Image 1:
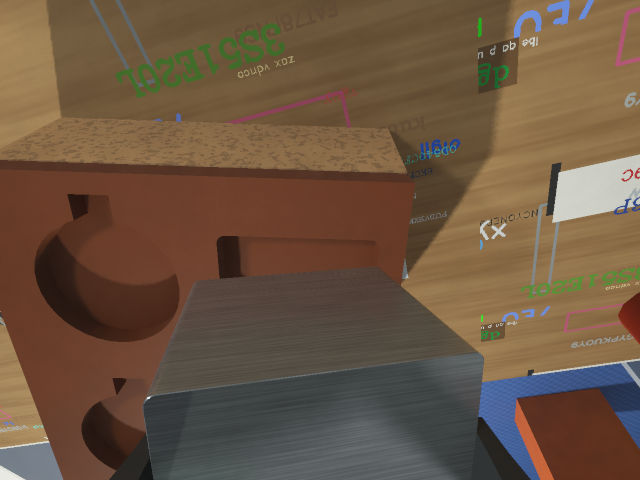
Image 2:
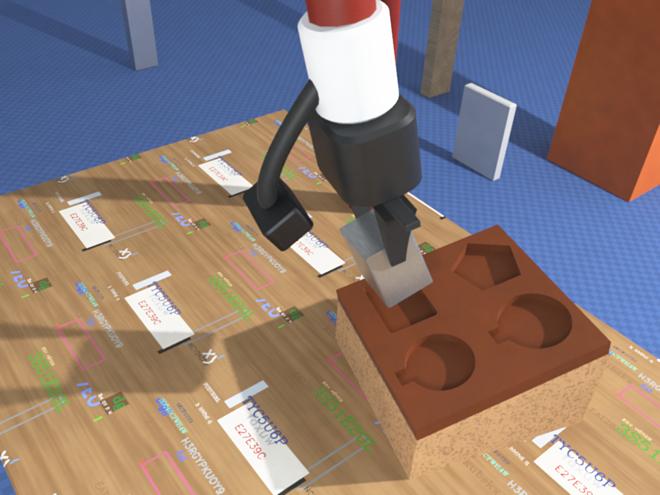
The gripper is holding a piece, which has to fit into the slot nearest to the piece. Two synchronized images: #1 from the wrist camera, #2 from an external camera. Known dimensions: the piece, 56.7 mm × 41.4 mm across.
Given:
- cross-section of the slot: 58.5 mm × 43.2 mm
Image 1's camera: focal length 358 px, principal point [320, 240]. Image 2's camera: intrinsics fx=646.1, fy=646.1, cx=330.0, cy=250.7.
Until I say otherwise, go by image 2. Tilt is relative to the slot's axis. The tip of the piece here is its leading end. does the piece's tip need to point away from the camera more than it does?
yes
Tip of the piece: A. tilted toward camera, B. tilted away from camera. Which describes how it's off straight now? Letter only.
A
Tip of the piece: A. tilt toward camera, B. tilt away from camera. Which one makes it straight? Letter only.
B
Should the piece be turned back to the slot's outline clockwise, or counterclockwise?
clockwise
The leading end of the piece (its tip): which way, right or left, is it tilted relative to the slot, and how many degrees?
Right, 13°
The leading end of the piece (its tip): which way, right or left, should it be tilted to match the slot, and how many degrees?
Left, 13°
